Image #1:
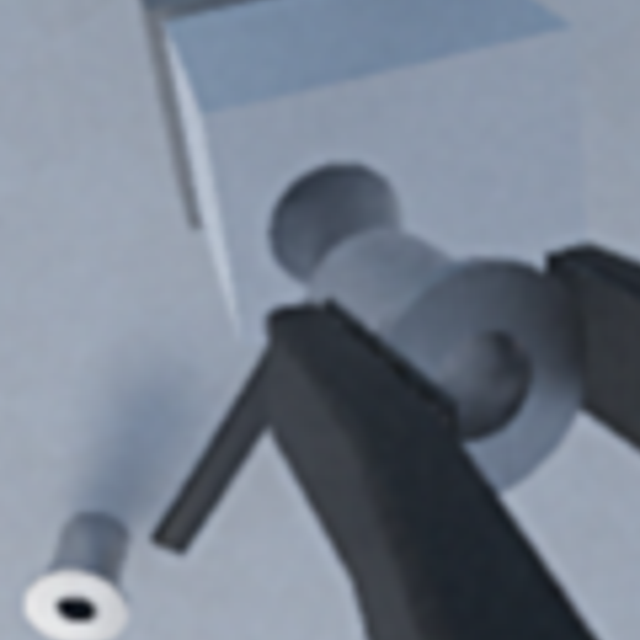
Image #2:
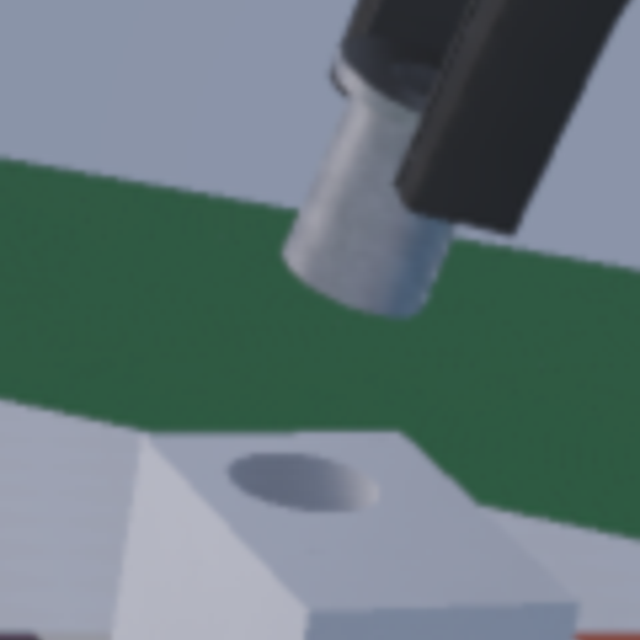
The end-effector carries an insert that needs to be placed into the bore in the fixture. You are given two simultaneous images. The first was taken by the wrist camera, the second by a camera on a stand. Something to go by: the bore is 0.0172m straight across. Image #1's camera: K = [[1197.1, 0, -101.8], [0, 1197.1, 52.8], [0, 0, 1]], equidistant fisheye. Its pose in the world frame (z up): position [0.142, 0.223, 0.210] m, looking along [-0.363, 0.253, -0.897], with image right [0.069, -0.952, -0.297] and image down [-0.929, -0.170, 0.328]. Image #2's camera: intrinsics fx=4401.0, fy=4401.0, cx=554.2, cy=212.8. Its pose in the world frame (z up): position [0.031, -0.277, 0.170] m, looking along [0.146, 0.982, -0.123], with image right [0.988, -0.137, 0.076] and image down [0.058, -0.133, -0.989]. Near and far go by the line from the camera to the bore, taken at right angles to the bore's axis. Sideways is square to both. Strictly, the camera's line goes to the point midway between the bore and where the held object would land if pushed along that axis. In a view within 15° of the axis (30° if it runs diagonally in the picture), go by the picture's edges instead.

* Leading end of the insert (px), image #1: [376, 306]
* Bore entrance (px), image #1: [335, 227]
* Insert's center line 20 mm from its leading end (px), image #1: [460, 370]
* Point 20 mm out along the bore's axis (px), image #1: [377, 306]
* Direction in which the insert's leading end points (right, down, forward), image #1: [0.00, -0.09, 1.00]
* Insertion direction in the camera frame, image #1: [0.10, -0.29, 0.95]
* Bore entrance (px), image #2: [303, 482]
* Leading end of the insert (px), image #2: [353, 277]
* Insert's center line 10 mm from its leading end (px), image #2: [387, 199]
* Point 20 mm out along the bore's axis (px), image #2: [331, 314]
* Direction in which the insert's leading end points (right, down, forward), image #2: [-0.38, 0.86, 0.34]
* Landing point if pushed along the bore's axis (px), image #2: [320, 478]
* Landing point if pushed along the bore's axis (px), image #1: [326, 211]

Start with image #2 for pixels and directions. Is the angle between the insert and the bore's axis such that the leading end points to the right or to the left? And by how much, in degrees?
Left, 13°

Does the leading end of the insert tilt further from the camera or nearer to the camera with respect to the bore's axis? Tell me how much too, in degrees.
Further, 4°

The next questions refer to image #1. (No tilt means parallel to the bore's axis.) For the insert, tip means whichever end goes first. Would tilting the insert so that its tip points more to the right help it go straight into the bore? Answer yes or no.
yes

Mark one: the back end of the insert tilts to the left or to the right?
right
